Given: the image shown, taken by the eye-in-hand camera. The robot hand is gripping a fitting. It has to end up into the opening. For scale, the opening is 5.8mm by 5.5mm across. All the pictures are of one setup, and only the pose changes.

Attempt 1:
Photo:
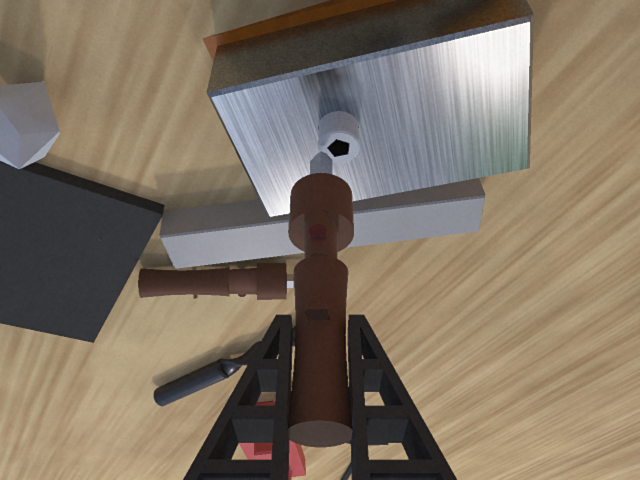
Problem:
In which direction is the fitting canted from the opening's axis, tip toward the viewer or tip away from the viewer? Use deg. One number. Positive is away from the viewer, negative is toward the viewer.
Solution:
0
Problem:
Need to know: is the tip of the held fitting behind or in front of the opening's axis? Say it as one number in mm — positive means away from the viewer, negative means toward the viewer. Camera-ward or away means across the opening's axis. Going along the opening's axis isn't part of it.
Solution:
0.5

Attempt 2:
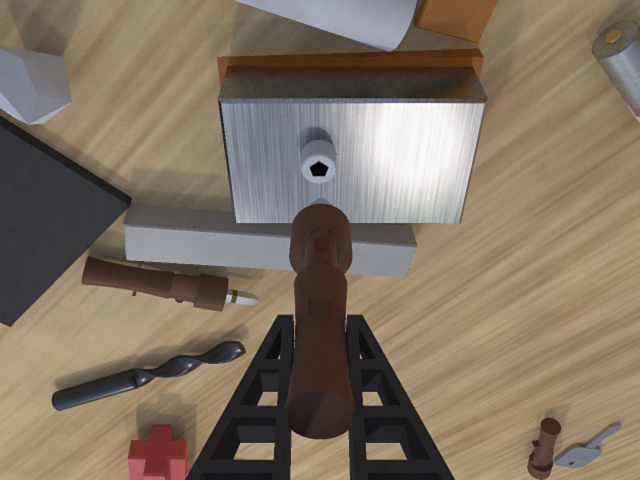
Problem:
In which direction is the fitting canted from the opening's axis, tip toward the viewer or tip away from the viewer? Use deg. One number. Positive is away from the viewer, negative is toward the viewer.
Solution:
9
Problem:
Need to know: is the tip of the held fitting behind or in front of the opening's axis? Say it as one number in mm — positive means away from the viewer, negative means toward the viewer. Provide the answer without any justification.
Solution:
-3.5

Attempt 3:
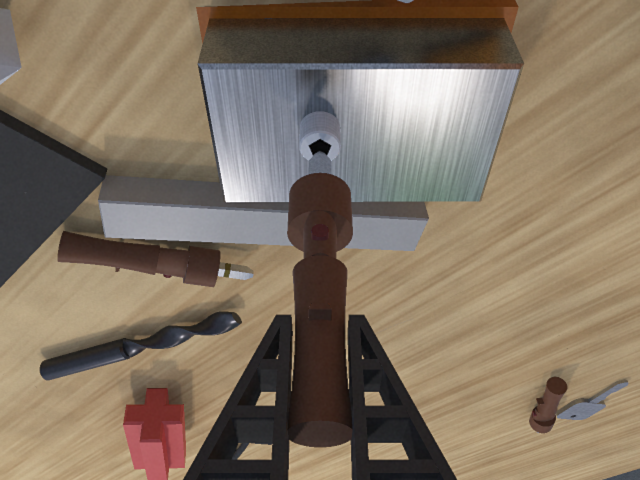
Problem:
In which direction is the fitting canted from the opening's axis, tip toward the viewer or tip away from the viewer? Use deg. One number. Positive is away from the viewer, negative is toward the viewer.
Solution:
0
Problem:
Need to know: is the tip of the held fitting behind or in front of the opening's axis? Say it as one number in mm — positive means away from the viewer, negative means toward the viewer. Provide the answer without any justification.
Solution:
0.0

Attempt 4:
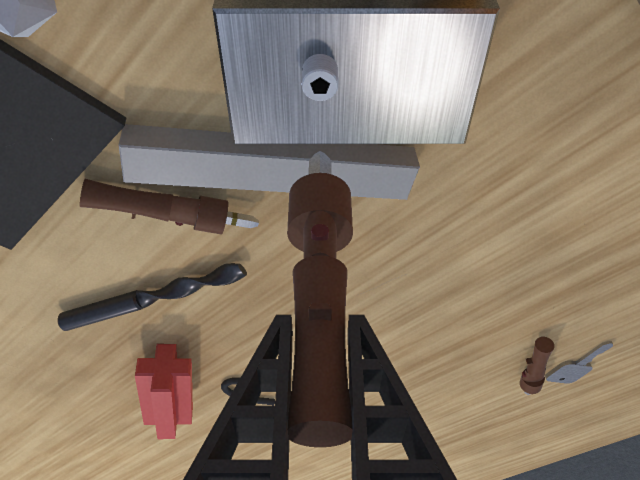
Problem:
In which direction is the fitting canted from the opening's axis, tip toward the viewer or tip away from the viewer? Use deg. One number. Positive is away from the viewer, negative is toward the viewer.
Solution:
0
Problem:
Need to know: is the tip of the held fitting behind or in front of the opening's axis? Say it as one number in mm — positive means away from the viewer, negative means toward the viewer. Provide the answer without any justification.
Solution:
0.0
